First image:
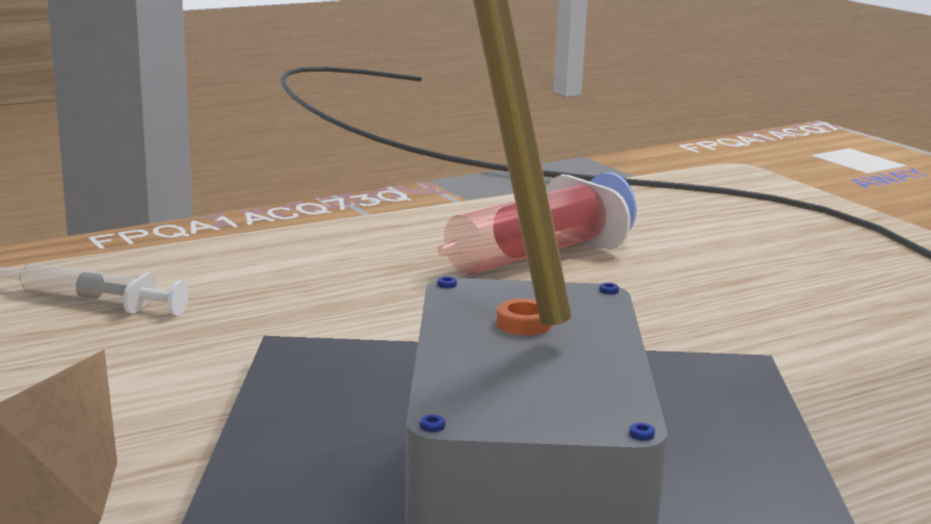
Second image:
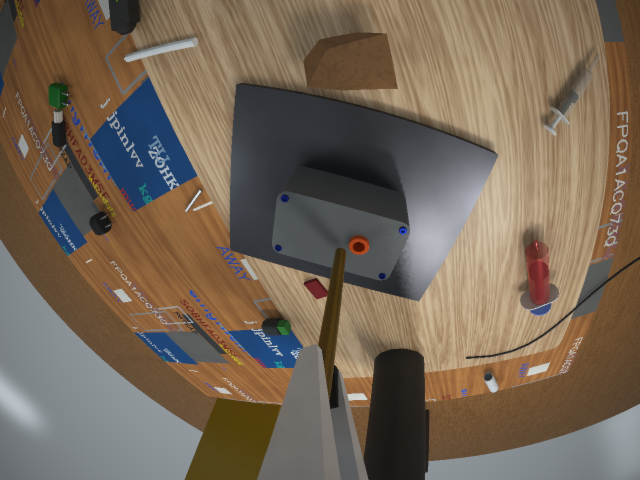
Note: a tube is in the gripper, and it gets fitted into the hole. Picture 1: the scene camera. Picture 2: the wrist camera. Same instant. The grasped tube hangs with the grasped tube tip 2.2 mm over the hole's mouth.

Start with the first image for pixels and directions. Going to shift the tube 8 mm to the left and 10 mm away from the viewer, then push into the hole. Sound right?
Not yet. Tilt the tube's tail end 14° to the right, pivoting on its tip. Then make that move, and push it straight in.
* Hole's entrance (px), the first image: (524, 308)
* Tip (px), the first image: (555, 318)
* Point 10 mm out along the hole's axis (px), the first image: (526, 270)
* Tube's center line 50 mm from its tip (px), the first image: (514, 116)
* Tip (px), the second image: (340, 252)
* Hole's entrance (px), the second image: (358, 247)
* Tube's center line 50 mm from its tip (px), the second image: (334, 292)
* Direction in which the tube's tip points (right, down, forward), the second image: [0.12, -0.39, 0.91]
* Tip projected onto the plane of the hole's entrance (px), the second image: (341, 250)
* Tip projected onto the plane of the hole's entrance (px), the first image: (555, 326)
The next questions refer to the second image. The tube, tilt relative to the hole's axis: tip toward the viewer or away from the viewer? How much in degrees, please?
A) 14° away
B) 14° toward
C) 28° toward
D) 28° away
A
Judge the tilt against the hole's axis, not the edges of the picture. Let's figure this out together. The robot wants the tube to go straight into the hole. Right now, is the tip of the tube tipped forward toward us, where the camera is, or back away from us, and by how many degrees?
Back away from us, 14 degrees.
